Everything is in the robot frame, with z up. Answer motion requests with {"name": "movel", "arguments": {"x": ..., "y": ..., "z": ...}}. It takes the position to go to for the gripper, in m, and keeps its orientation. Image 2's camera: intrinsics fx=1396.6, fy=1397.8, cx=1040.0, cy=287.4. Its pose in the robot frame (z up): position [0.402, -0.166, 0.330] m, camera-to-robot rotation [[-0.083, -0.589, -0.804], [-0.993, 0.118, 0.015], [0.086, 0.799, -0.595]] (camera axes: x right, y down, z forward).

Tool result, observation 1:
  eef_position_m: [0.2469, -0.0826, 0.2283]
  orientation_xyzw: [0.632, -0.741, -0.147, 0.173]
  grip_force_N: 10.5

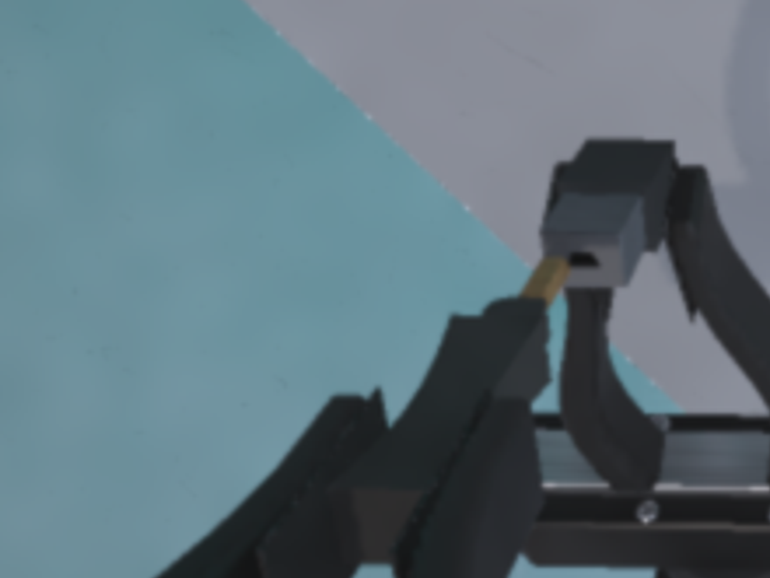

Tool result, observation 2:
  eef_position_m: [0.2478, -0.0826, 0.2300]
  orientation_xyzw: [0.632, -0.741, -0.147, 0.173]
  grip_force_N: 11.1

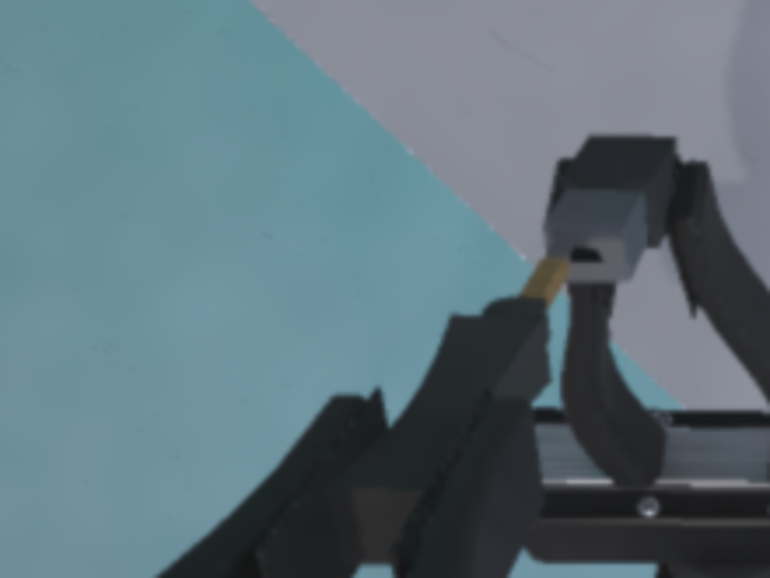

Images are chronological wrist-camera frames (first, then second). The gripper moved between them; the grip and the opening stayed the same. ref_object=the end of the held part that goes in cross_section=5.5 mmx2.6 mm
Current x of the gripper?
0.2478 m
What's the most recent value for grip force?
11.1 N
